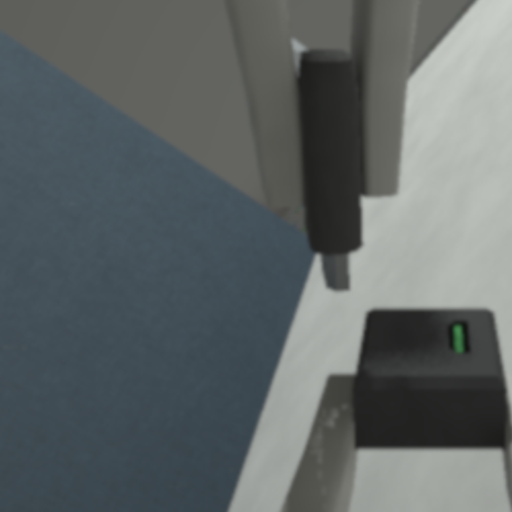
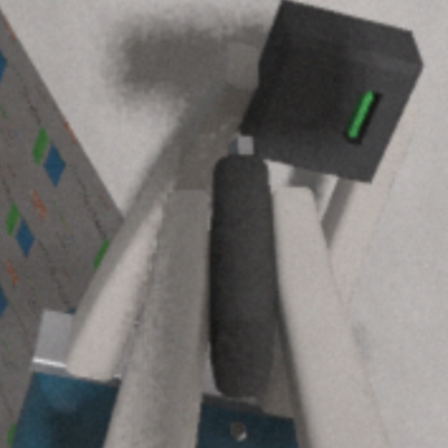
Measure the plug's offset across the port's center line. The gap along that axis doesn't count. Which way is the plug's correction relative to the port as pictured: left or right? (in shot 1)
Right

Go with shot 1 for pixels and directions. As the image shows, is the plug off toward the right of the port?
No

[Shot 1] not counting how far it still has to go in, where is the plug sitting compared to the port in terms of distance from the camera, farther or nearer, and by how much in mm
nearer, 5 mm

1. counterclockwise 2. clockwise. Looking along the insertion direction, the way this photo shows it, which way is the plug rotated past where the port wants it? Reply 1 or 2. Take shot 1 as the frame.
1

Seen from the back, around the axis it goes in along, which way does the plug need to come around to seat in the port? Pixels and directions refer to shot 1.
Clockwise
